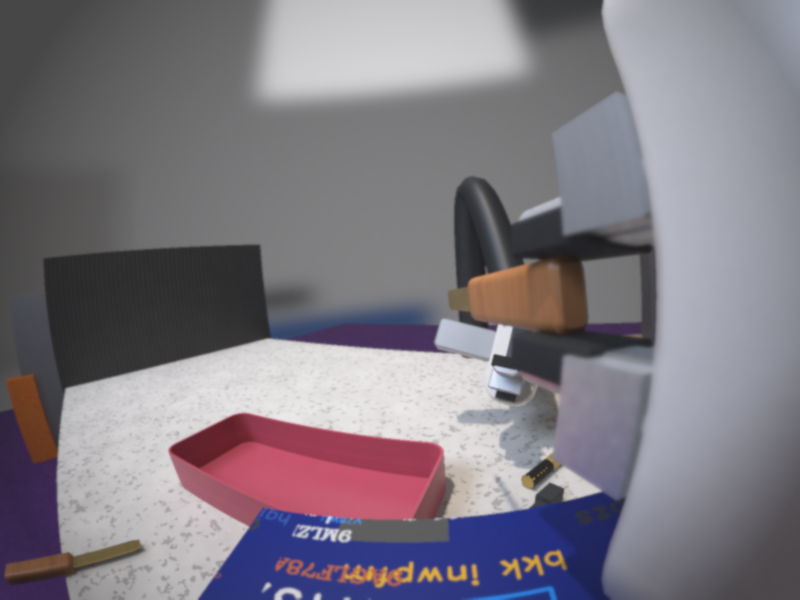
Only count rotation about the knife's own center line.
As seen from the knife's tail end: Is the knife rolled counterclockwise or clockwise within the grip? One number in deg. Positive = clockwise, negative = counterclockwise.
-6
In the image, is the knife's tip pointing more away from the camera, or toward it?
away
